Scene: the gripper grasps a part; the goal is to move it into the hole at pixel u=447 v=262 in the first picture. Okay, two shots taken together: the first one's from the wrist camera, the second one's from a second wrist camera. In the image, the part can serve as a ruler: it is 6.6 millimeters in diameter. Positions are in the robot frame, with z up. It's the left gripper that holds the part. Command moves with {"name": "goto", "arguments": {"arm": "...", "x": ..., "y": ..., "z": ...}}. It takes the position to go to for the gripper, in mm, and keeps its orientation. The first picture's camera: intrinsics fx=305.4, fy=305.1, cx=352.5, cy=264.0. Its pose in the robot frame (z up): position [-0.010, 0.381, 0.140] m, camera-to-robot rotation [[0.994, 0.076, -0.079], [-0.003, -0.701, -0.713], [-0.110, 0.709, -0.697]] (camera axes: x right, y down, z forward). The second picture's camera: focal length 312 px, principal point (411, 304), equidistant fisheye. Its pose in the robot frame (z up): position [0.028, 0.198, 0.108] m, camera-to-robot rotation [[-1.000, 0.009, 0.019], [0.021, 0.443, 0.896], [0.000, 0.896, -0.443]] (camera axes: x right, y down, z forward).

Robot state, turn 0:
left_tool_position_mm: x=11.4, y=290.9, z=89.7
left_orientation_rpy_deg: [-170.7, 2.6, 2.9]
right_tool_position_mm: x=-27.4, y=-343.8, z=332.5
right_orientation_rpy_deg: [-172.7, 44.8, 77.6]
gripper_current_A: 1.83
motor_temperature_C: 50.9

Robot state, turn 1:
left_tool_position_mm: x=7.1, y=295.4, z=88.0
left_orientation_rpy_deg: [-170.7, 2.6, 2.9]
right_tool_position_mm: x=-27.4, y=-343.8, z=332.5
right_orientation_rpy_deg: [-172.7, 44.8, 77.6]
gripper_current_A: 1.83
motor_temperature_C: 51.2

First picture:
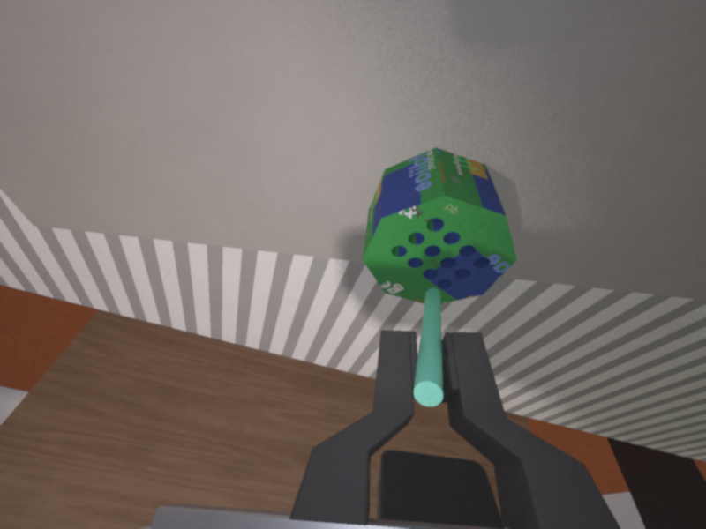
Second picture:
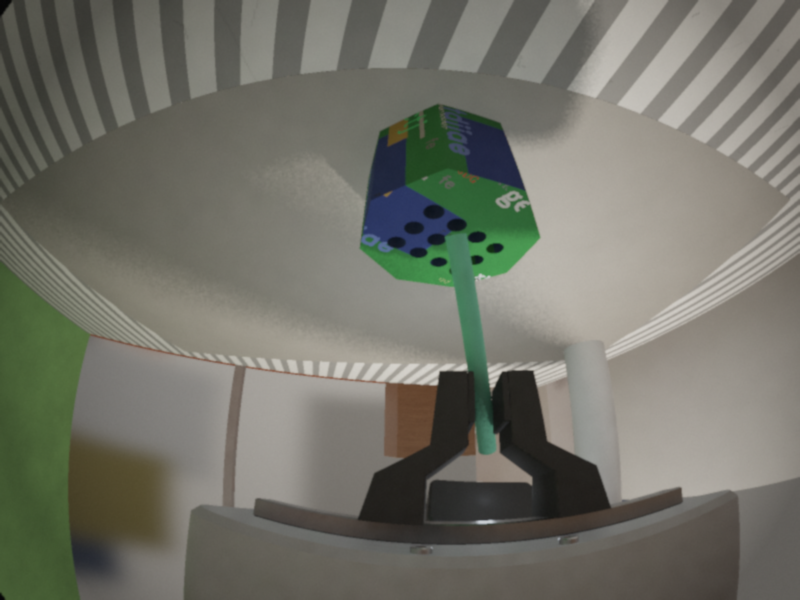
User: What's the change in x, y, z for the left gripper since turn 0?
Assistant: x=-4.3, y=4.5, z=-1.7

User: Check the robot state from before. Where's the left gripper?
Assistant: x=7.1, y=295.4, z=88.0

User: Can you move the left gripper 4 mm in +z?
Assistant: {"name": "goto", "arguments": {"arm": "left", "x": 7.1, "y": 295.4, "z": 92.0}}

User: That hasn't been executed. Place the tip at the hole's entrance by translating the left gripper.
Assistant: {"name": "goto", "arguments": {"arm": "left", "x": 11.9, "y": 308.1, "z": 79.6}}
